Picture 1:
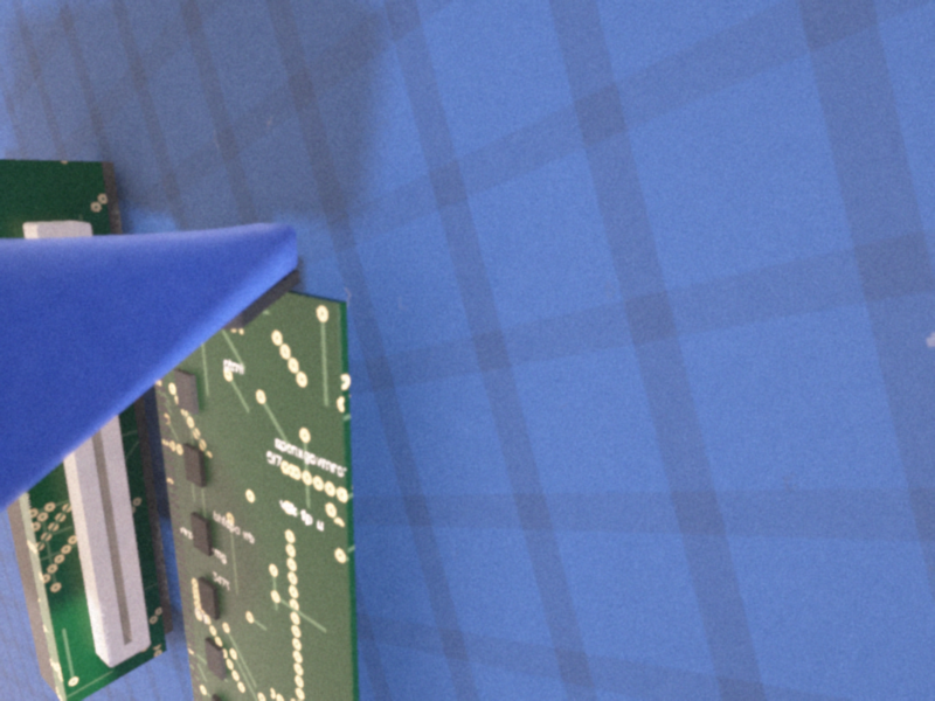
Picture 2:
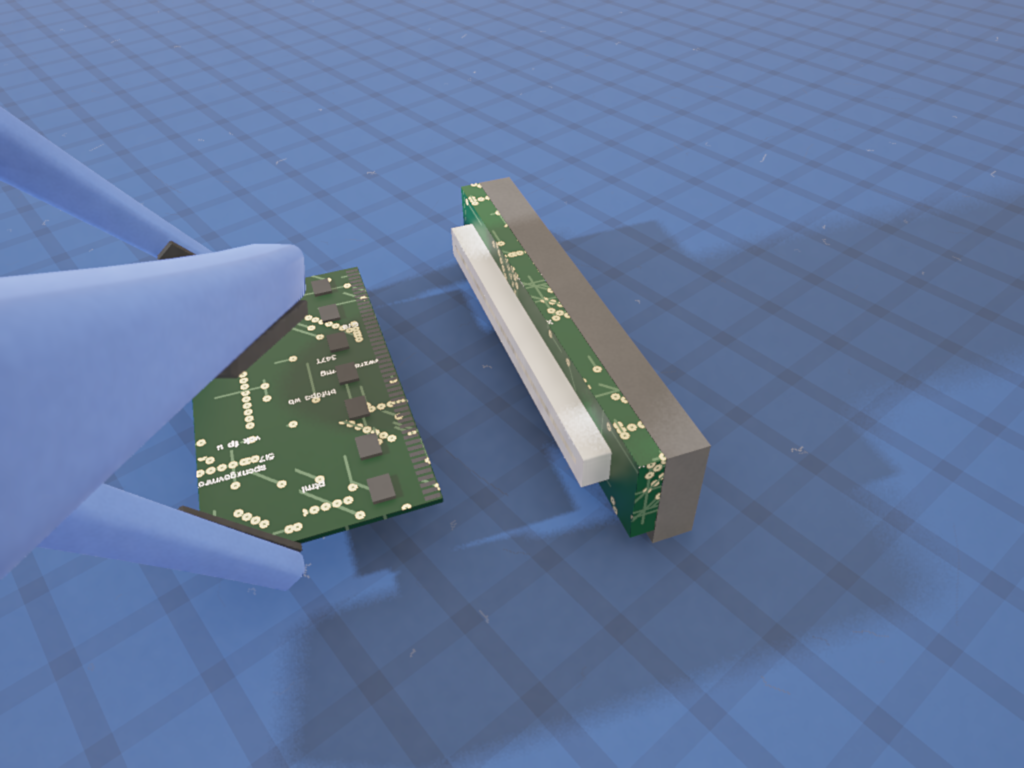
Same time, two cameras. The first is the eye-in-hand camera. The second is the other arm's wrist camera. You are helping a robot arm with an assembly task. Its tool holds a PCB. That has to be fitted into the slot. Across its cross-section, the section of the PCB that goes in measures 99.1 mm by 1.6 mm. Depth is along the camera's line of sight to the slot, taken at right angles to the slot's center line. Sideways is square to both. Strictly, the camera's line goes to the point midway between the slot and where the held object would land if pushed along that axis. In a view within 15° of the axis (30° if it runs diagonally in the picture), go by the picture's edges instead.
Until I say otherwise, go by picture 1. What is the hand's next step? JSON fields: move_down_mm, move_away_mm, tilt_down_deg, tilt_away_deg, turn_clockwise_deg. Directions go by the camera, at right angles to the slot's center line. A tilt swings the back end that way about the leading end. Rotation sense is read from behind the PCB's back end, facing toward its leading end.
{"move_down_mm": 0.0, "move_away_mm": 0.0, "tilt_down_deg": 0, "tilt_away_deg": 0, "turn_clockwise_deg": 0}
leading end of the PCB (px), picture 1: (173, 510)
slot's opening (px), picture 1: (100, 462)
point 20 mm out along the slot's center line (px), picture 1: (143, 490)
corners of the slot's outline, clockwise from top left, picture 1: (63, 254), (74, 253), (131, 633), (123, 638)
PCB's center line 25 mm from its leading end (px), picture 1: (247, 558)
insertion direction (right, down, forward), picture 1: [-0.79, -0.19, 0.58]
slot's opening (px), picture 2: (506, 337)
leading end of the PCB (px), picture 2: (393, 364)
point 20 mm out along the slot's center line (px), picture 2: (437, 353)
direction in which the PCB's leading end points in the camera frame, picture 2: [0.94, -0.25, 0.23]
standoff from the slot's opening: 32.3 mm
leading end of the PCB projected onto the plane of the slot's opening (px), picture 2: (506, 337)
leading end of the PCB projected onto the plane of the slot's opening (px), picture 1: (100, 462)
